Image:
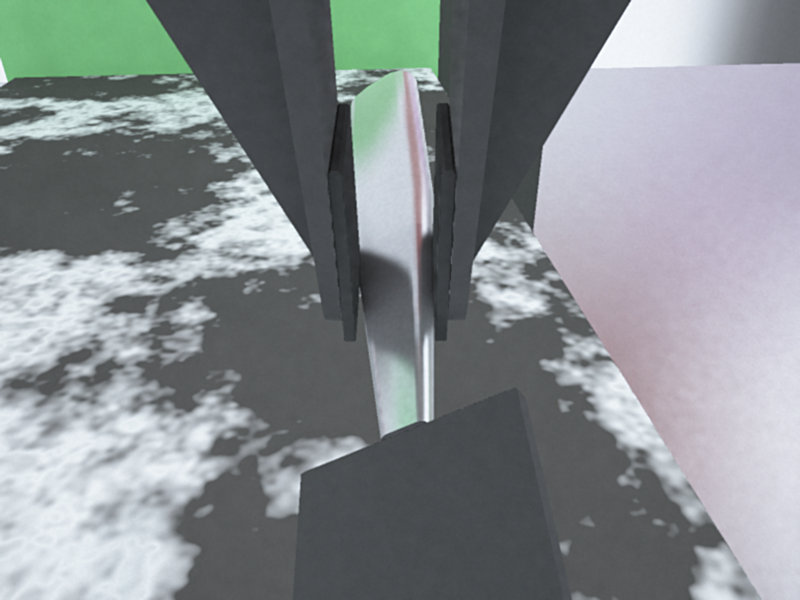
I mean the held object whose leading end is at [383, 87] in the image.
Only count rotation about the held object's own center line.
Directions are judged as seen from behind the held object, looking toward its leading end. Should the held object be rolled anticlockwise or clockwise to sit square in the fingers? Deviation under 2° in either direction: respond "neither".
Clockwise

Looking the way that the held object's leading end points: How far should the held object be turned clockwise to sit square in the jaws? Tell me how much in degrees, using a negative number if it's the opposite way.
31.2

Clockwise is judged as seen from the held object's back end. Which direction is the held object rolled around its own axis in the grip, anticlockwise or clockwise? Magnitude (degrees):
31.2° anticlockwise
